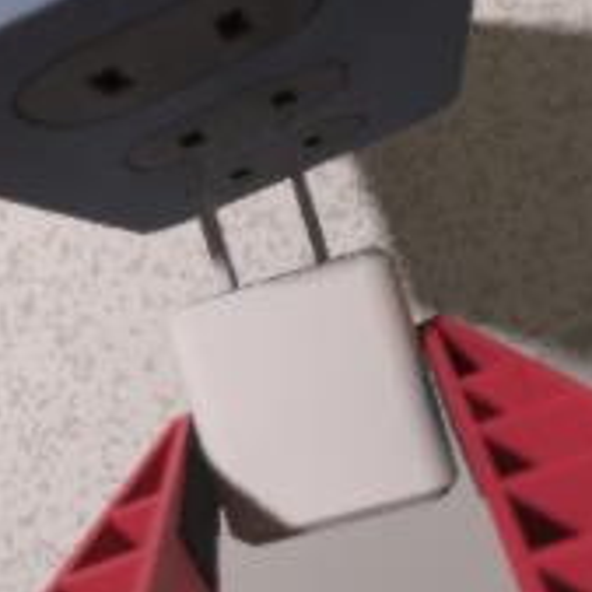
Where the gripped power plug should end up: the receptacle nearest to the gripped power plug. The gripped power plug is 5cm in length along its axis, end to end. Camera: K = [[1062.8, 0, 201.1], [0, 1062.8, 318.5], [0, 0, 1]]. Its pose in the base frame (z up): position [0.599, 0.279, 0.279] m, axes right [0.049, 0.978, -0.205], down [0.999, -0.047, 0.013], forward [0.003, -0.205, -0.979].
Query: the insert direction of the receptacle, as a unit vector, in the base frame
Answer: [-0.94, -0.33, 0.00]
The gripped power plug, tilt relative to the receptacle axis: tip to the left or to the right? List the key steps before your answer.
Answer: Tip at (235, 141)
30 mm back along its center line: (303, 362)
If it were straight, that would be at (322, 357)
The difference has a component of 19.3 px to the left
At about 7.78 px/mm, that's 19.3 / 7.78 = 2.5 mm
Its back end leans asin(2.5 / 30) = 5° that way, so its tip points to the right
So: Right
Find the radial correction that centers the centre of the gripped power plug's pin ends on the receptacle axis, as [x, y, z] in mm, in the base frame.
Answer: [-0.5, 1.4, 2.8]
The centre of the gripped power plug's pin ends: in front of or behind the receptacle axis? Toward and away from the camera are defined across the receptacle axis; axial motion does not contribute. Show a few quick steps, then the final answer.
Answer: Tip at (235, 141), receptacle at (237, 119)
Gap along the axis ≈ 1.9 mm
Pushed straight in, it lands at (230, 128)
Its miss has a component of 5.2 px away from the viewer
Scale that way ≈ 1.74 px/mm
Offset = 5.2 / 1.74 = 3.0 mm
So: Behind
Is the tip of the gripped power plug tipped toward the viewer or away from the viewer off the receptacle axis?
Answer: Toward
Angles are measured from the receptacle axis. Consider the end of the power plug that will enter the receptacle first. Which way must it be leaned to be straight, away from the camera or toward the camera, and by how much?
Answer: Away from the camera, 6°
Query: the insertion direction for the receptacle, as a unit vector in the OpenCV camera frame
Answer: [-0.37, -0.93, 0.06]
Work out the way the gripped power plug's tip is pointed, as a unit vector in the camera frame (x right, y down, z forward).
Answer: [-0.30, -0.95, -0.04]
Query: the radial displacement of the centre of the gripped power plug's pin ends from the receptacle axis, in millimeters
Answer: 3.2 mm
